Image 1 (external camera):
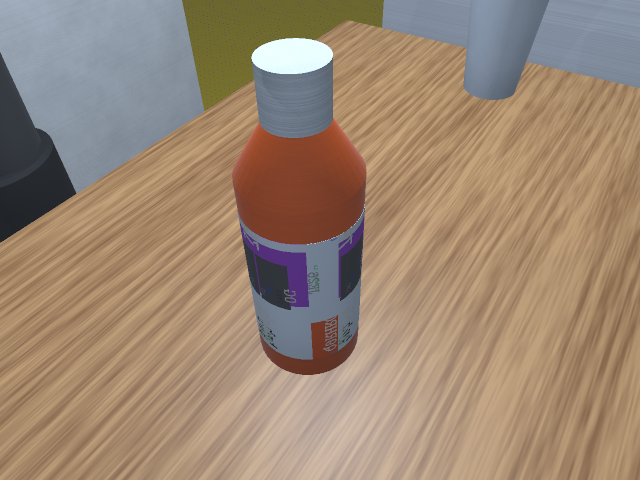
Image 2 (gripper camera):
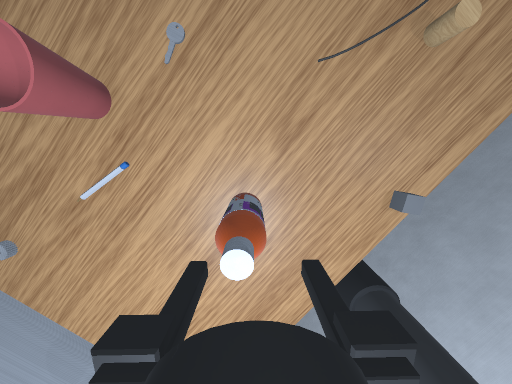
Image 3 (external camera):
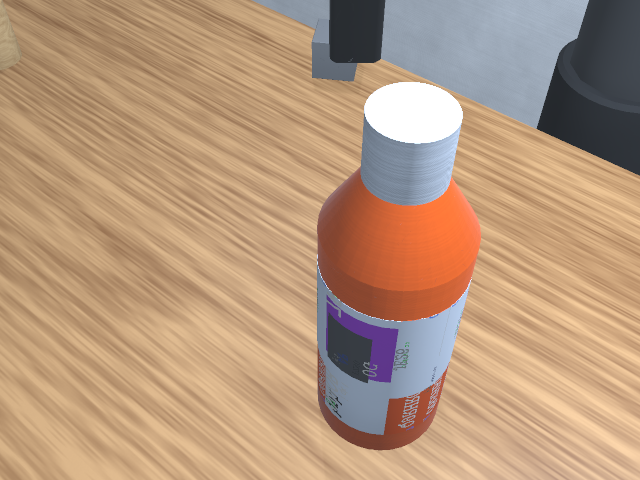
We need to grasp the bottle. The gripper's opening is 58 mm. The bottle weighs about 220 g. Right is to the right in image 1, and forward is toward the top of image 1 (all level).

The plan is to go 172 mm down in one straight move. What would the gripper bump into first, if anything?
The bottle
